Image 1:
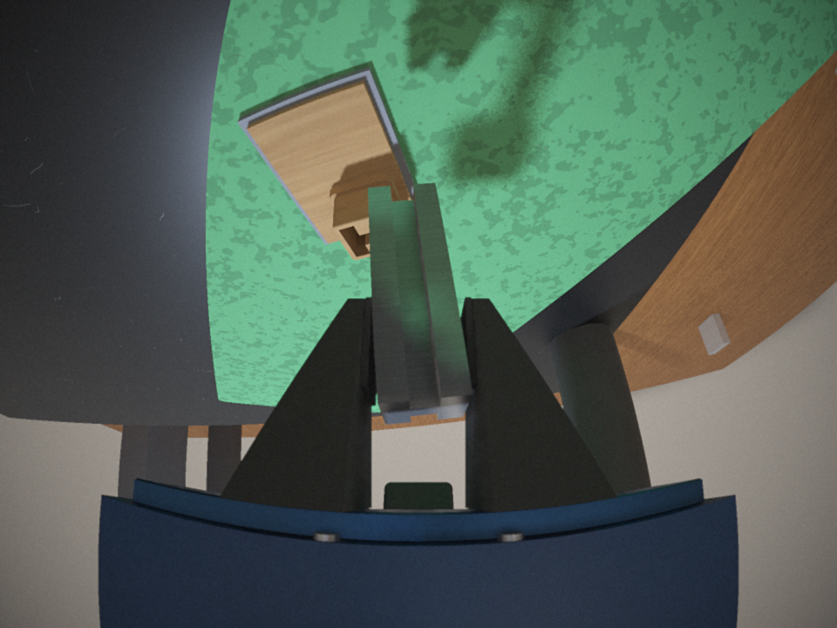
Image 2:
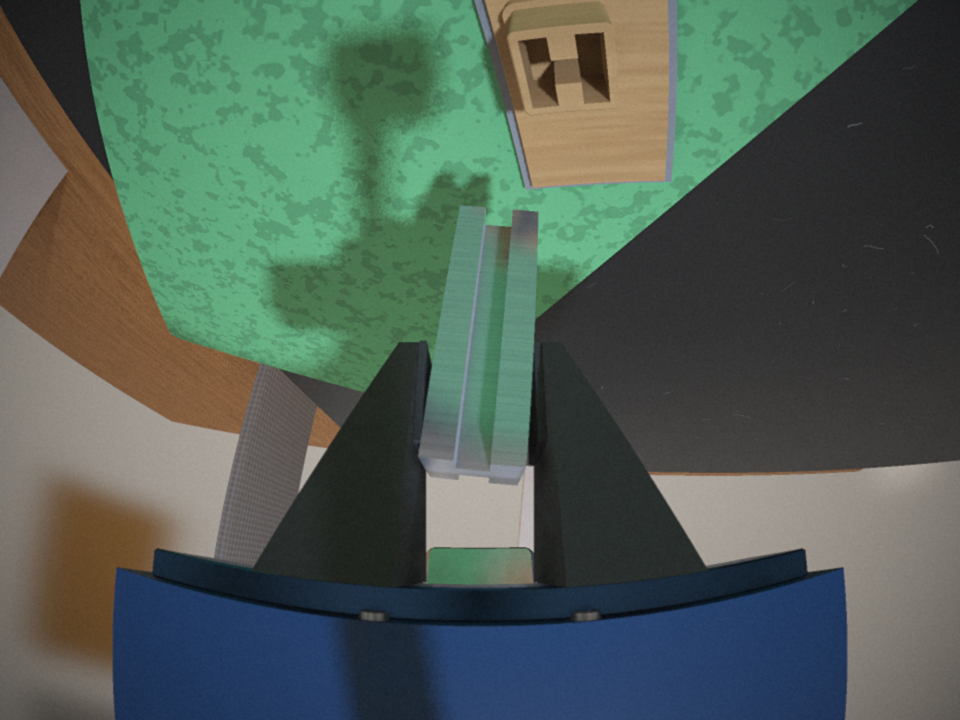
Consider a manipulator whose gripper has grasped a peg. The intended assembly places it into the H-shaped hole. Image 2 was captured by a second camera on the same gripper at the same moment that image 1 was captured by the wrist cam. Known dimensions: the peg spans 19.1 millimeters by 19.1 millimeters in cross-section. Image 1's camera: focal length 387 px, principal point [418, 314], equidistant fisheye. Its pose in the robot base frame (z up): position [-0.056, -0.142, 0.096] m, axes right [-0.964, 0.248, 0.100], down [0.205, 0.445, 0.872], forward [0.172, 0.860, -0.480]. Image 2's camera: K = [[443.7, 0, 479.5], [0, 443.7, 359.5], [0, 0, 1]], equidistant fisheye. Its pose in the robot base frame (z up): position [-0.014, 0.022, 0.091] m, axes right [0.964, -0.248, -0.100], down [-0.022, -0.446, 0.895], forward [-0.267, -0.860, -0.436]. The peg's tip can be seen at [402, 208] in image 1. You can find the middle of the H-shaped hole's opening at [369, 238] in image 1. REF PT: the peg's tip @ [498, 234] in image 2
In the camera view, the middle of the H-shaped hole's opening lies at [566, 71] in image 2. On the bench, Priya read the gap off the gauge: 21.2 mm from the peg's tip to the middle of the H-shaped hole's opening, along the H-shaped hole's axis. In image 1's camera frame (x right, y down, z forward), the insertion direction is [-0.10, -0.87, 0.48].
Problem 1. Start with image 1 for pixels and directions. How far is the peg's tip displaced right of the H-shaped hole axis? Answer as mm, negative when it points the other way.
12

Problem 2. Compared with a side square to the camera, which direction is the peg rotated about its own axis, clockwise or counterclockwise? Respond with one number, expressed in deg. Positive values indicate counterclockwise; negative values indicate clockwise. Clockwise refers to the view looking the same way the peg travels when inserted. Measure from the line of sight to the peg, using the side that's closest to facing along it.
-2

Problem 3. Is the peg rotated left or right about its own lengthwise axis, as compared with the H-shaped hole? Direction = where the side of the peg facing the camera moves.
right

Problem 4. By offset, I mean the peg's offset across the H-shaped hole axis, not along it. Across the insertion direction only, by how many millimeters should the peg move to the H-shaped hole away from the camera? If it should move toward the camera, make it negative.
+38 mm

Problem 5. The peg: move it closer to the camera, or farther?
Farther

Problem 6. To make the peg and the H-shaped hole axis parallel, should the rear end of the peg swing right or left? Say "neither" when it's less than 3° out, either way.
neither
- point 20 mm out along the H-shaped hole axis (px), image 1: [371, 278]
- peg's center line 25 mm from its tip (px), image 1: [410, 276]
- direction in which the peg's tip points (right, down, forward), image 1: [-0.10, -0.87, 0.48]
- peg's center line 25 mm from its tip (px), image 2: [489, 315]
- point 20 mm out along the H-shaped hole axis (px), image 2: [570, 114]
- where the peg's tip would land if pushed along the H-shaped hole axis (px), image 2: [503, 181]
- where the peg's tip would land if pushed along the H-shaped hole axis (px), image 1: [398, 164]
